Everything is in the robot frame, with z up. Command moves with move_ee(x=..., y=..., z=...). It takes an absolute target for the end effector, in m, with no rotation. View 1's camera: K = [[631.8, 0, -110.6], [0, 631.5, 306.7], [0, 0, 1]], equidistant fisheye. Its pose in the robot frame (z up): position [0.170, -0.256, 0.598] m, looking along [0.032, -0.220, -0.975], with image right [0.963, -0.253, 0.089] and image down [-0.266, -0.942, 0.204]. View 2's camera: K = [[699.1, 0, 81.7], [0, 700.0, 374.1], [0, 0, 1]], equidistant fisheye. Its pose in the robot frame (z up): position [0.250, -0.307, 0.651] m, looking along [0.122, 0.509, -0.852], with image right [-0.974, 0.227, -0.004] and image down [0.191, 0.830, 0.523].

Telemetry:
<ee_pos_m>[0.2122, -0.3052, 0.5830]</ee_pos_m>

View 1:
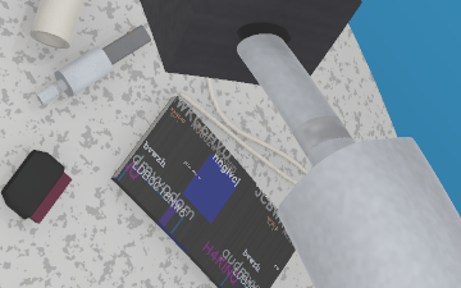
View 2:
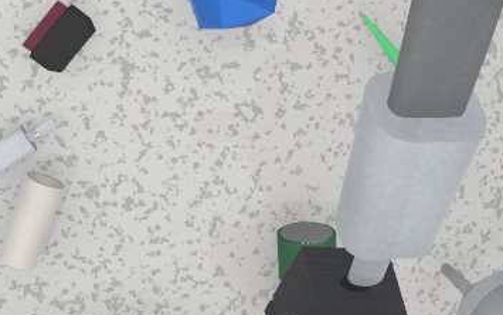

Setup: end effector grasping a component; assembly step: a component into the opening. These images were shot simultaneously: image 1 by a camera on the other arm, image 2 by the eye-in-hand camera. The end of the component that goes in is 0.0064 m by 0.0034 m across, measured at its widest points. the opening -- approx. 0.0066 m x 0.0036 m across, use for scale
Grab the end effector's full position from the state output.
[0.2122, -0.3052, 0.5830]

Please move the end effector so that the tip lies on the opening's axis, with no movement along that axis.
move_ee(x=0.2133, y=-0.3055, z=0.5831)
